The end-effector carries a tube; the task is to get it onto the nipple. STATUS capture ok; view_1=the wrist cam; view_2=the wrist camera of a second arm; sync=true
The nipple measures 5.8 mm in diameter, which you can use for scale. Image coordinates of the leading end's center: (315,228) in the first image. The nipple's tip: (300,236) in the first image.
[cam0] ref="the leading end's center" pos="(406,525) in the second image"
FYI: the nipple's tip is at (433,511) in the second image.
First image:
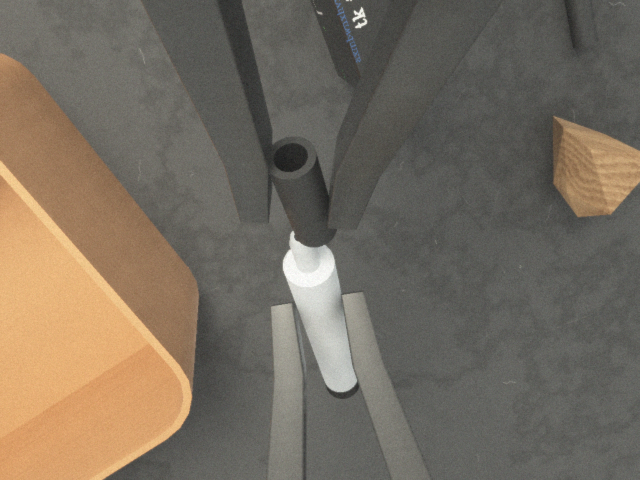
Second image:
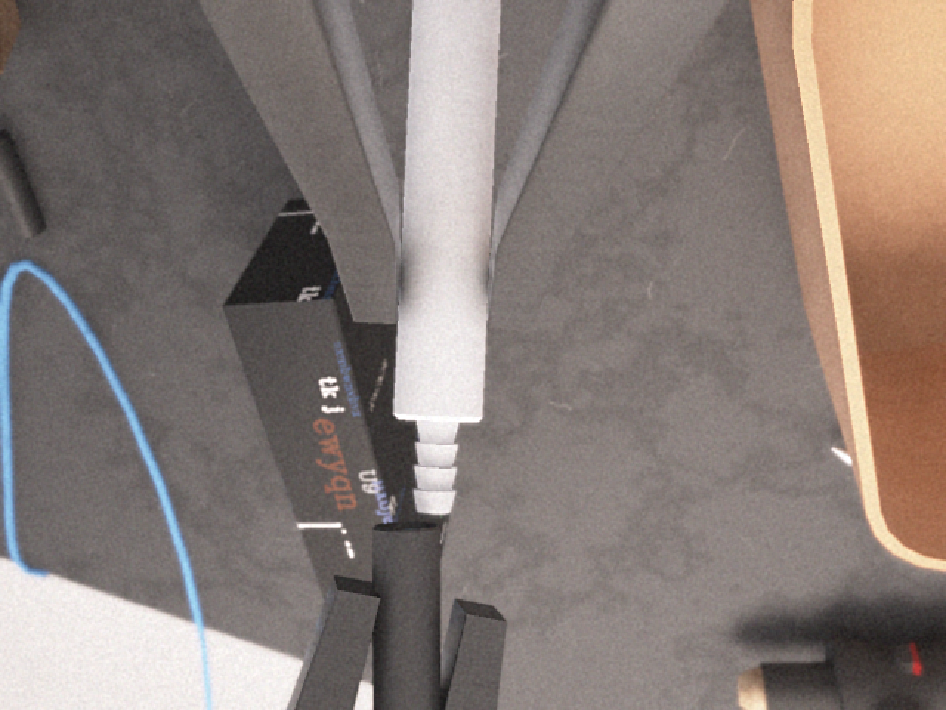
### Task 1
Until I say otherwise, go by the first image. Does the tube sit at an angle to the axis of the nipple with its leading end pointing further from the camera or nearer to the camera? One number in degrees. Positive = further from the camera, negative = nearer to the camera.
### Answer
1

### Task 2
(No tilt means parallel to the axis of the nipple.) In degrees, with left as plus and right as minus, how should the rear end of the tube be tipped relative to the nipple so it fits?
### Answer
-3°

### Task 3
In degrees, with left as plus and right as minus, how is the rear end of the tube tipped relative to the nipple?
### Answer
+3°

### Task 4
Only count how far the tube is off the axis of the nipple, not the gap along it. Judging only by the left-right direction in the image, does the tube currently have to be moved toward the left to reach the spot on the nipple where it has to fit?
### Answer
Yes
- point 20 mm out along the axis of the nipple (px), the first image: (285,183)
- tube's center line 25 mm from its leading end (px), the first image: (292,161)
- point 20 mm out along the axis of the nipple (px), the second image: (426,662)
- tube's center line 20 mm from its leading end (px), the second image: (407,677)
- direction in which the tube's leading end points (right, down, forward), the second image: [-0.01, -1.00, 0.05]
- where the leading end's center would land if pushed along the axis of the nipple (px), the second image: (407,510)
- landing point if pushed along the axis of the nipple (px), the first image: (316,233)
